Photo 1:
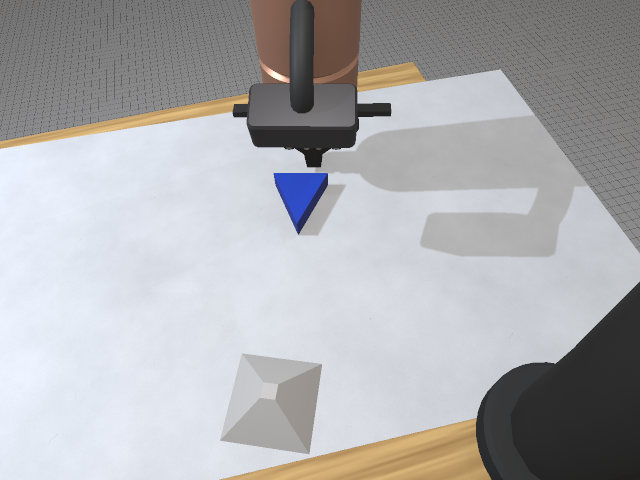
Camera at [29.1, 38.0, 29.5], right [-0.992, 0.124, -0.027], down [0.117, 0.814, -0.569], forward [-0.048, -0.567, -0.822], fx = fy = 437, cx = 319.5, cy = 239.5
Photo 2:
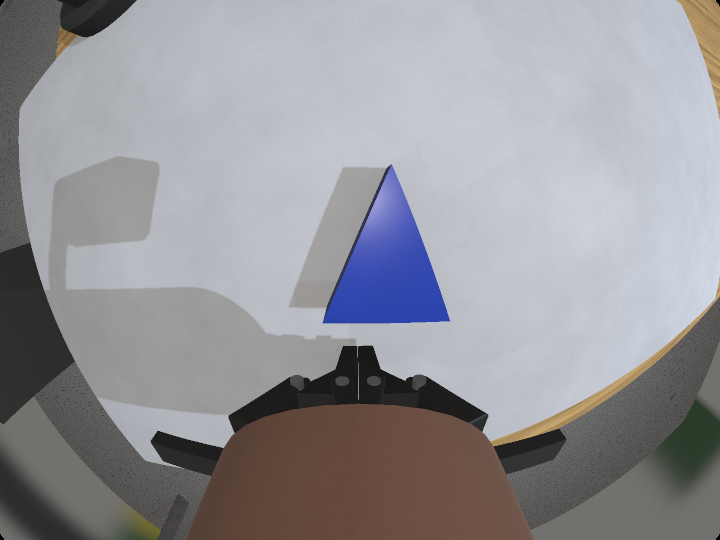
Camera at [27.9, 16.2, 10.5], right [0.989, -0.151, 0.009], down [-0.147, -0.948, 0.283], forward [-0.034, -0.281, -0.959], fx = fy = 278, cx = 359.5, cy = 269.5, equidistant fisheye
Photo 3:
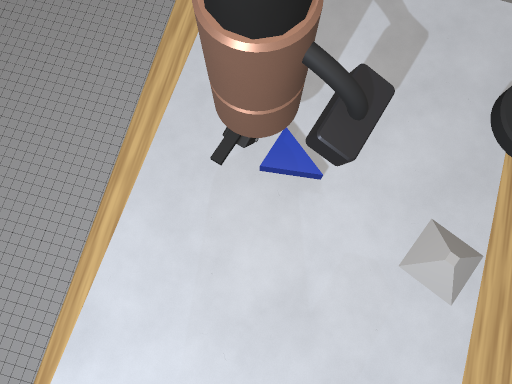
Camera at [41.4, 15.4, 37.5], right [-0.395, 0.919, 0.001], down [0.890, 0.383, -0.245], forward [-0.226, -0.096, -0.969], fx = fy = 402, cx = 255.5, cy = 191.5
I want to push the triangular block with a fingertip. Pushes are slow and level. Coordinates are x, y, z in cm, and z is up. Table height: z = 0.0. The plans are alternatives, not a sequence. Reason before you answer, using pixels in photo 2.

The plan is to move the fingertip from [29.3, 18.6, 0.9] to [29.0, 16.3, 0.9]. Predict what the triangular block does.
Center of mass: [387, 268]
Path: [388, 120] to [388, 185]
The line of the push goes through the center of mass.
That leaves almost no lever to turn it.
Answer: It slides along with almost no turn.

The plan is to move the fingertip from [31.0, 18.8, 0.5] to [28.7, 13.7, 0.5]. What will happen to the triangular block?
Center of mass: [387, 268]
Path: [431, 112] to [390, 254]
The line of the push goes through the center of mass.
The fingertip meets that side 51° from head-on, so it slides along it, and the force ends up right of the center of mass.
That turns it counterclockwise.
Answer: It slides, and turns counterclockwise by about 35° (seen from above).

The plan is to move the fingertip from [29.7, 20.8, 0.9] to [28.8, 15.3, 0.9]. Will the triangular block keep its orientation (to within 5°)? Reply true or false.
Center of mass: [387, 268]
Path: [387, 64] to [388, 212]
The line of the push goes through the center of mass.
That leaves almost no lever to turn it.
Answer: true
